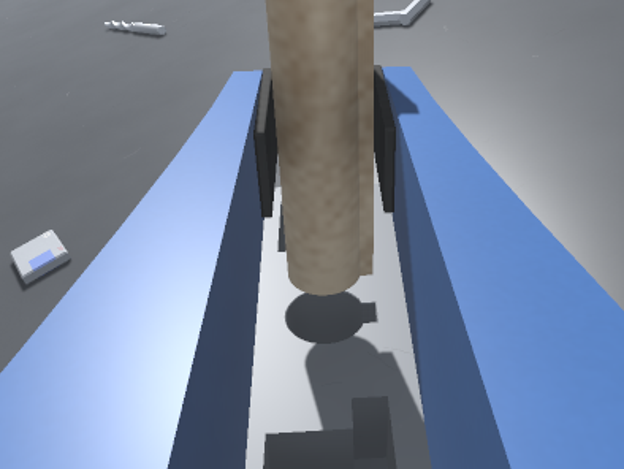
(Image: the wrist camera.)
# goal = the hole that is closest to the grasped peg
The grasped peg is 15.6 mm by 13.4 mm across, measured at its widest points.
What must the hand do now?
It's lined up and straight, so guide it straight in.
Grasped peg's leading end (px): (324, 271)
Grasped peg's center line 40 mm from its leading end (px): (315, 65)
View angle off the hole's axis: 48°
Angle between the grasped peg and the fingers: 90°
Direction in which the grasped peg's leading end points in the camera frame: [0.00, 0.85, 0.53]
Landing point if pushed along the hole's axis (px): (326, 315)
